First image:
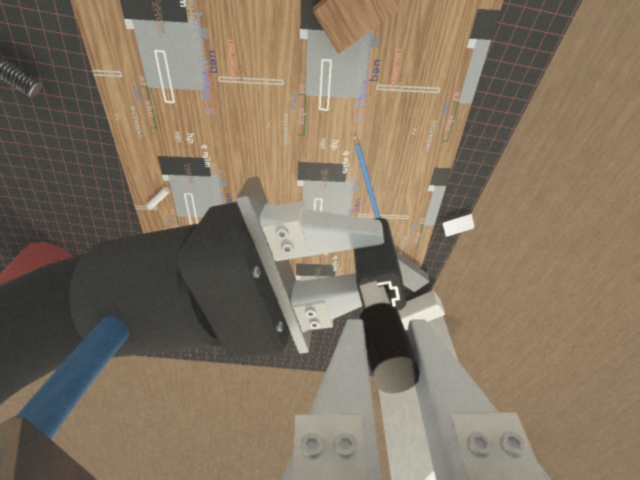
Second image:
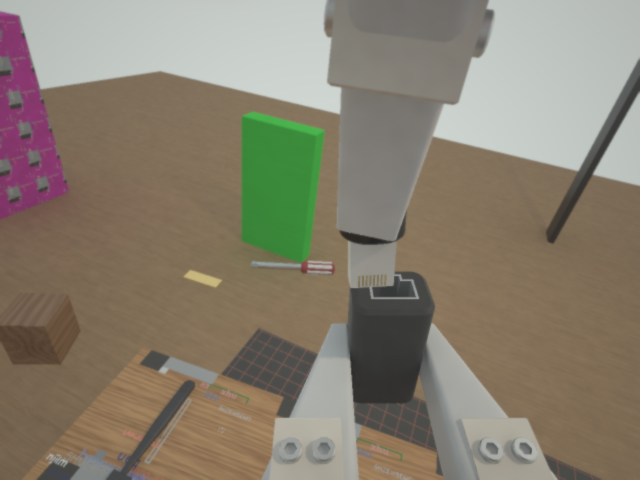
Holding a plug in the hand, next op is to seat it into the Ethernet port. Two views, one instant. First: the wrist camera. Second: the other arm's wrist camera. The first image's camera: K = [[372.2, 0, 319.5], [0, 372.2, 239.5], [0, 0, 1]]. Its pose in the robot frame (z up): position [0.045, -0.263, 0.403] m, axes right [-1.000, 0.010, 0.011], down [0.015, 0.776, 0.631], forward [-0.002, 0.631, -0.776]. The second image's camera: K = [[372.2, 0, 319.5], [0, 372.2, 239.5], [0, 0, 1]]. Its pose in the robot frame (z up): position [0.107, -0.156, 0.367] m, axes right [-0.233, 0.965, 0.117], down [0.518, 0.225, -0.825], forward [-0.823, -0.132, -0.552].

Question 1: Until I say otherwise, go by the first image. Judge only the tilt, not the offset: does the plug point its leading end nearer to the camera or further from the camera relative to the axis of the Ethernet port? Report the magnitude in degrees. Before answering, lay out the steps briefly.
If it were straight, the plug would be seen about 41° from end-on
It's seen about 39° from end-on
Its tail end leans 41 - 39 = 2° nearer to the camera, so its leading end points further from the camera
Answer: further, 2 deg
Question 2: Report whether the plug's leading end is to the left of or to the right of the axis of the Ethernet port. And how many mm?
left, 4.4 mm
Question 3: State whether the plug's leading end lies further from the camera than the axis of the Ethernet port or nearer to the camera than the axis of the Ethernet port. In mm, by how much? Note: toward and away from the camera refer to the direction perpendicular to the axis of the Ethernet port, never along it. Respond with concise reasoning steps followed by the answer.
The first image: leading end at (371, 294), Ethernet port at (382, 295)
The second image: leading end at (370, 280), Ethernet port at (392, 288)
Let g be the gap along the axis, d the offset away from the first image's camera, and s the offset to the right in the first image
s ≈ -4.4 mm
In the first image it looks -1.2 mm out along the axis: 0.67 g + 0.75 d + 0.02 s = -1.2
In the second image it looks -6.4 mm across the axis (right is positive): 0.98 d - 0.2 s = -6.4
Solving: g = 6.7 mm, d = -7.4 mm
Answer: nearer, 7.4 mm
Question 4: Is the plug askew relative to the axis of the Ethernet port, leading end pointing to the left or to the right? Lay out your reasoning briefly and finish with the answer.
Leading end at (371, 294)
30 mm back along its center line: (389, 350)
If it were straight, that would be at (379, 355)
The difference has a component of 10.5 px to the right
At about 3.09 px/mm, that's 10.5 / 3.09 = 3.4 mm
Its tail end leans asin(3.4 / 30) = 7° that way, so its leading end points to the left
Answer: left
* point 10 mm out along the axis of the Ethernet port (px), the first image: (385, 312)
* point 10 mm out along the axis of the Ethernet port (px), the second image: (396, 262)
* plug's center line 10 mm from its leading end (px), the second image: (371, 249)
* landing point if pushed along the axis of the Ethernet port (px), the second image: (368, 298)
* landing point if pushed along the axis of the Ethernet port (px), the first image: (369, 283)
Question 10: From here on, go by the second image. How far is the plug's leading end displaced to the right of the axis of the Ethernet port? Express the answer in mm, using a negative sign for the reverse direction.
-6.7
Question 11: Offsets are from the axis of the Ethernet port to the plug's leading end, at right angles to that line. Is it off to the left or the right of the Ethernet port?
left
